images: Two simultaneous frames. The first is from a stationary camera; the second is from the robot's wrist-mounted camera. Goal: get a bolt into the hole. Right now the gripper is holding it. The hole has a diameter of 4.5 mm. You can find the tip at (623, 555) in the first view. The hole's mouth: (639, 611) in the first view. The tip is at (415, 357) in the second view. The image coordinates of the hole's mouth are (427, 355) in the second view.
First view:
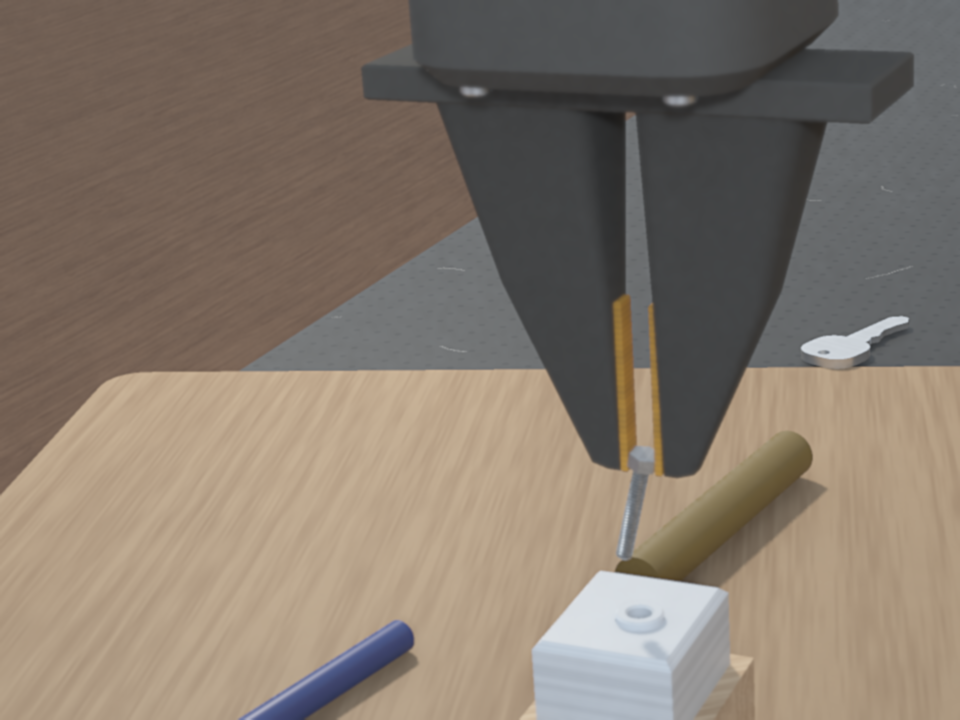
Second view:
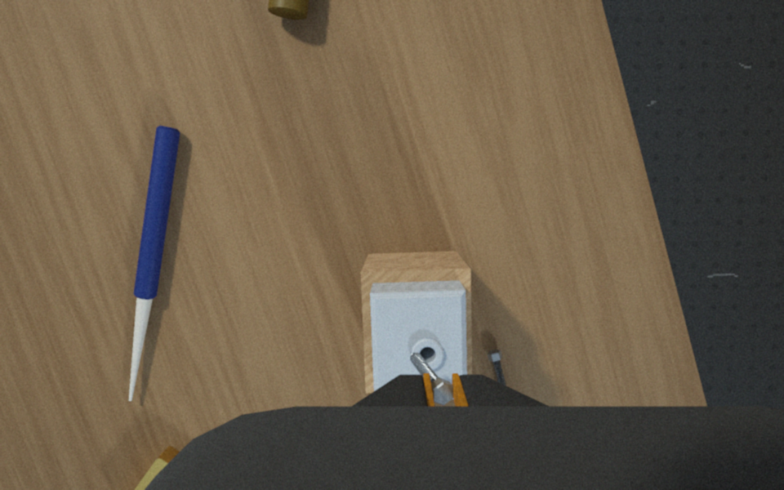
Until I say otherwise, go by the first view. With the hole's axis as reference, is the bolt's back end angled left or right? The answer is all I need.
Right
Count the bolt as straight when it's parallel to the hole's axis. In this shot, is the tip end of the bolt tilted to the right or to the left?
It's tilted to the left.
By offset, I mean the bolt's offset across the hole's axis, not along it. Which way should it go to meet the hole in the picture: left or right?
Right
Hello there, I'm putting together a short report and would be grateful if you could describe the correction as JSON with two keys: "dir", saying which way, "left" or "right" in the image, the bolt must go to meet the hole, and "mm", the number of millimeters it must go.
{"dir": "right", "mm": 2.3}
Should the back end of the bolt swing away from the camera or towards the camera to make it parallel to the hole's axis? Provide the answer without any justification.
Away
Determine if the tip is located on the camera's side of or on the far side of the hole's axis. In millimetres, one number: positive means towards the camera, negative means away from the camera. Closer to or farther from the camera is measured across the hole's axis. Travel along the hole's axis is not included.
-3.8
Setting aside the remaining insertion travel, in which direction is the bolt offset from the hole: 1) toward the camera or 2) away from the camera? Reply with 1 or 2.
2
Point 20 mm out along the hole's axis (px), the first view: (635, 509)
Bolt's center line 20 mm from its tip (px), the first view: (643, 461)
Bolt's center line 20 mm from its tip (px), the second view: (441, 391)
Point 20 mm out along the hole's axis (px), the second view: (432, 383)
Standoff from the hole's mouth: 9.3 mm
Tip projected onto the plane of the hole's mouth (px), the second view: (414, 346)
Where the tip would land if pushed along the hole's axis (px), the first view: (626, 602)
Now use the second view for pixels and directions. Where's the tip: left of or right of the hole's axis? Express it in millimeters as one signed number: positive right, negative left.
-3.3
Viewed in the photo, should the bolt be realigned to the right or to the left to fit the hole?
Right
